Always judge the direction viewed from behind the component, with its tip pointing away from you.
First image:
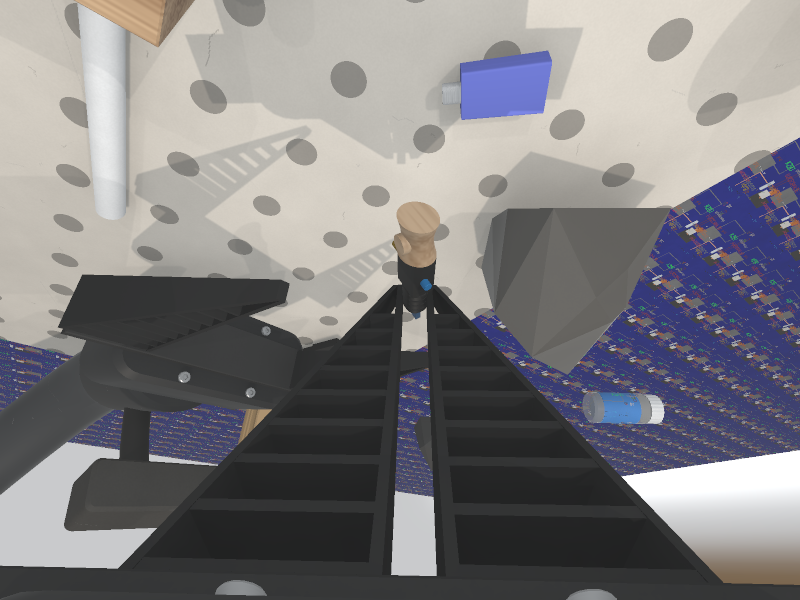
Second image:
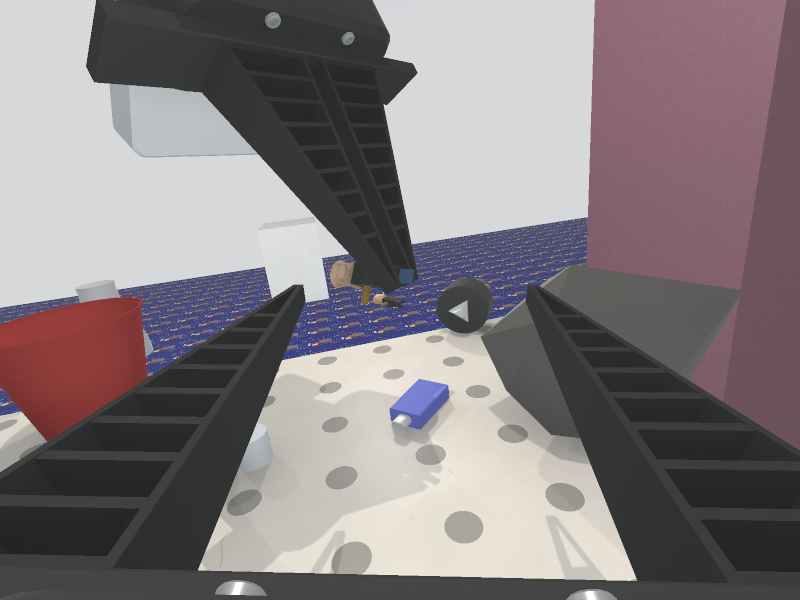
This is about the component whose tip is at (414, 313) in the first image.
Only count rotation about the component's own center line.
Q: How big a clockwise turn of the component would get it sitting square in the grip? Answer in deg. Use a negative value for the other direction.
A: 30
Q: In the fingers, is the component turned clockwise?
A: No
